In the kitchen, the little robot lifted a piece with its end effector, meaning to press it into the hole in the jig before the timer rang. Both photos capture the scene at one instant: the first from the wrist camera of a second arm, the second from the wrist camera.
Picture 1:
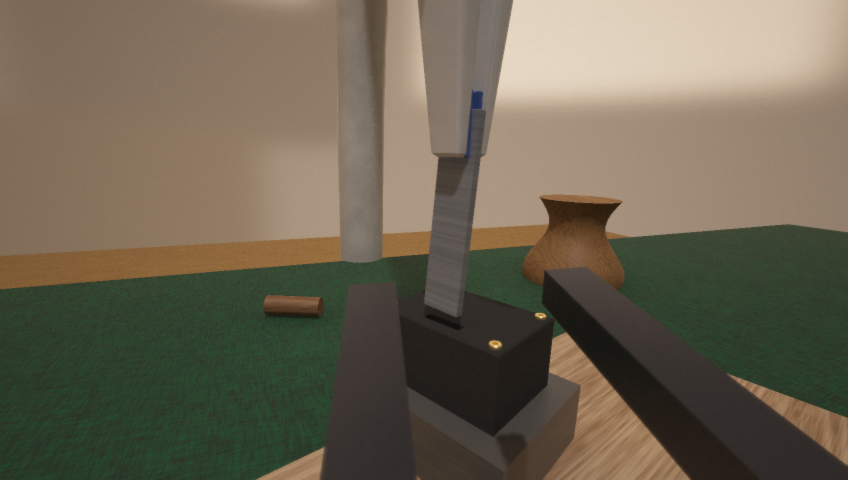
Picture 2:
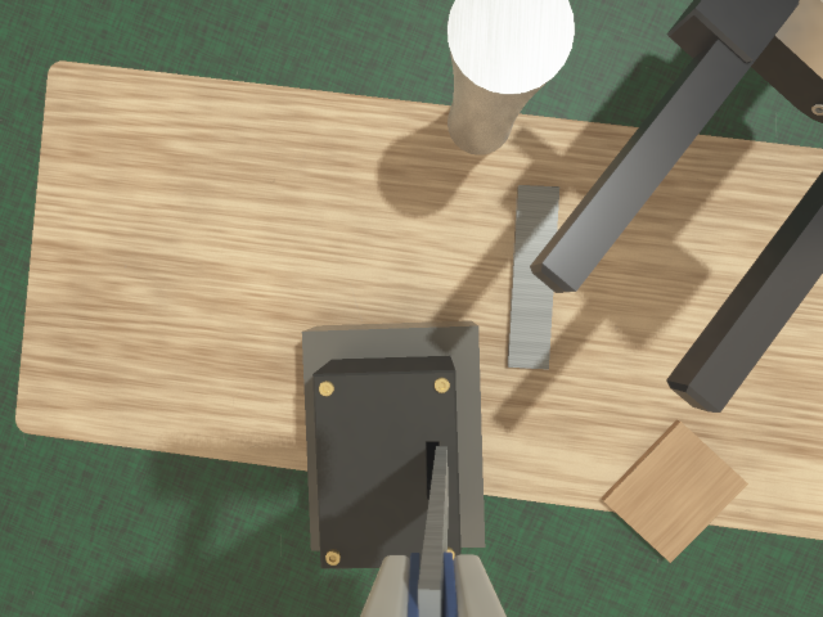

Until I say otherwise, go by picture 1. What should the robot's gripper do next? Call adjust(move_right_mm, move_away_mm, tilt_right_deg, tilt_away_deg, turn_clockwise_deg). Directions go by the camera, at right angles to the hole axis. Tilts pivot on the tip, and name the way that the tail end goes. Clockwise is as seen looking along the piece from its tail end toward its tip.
adjust(0.9, 3.4, -4, -1, -1)
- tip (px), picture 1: [442, 309]
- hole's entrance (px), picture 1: [443, 321]
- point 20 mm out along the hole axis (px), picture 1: [445, 284]
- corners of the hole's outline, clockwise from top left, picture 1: [423, 316], [430, 313], [464, 326], [457, 330]
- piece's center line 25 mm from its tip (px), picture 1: [447, 261]
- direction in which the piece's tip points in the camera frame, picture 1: [-0.09, 0.97, 0.21]
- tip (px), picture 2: [442, 474]
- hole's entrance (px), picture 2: [433, 470]
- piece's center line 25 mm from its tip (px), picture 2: [440, 500]
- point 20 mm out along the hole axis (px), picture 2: [434, 491]
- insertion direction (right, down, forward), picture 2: [0.03, -0.04, 1.00]
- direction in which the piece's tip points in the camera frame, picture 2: [0.09, 0.00, 1.00]
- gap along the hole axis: 7.9 mm
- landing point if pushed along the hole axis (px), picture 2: [441, 466]
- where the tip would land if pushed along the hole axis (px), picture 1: [441, 324]
